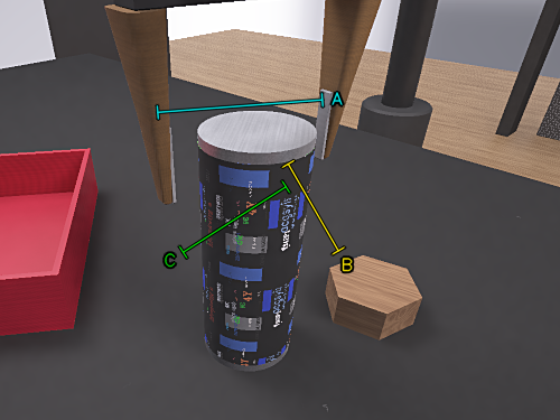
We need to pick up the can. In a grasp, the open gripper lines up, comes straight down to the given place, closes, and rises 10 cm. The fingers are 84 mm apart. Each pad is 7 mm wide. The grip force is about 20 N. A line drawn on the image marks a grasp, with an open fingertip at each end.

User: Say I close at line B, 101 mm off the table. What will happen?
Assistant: It slips out as the fingers close.
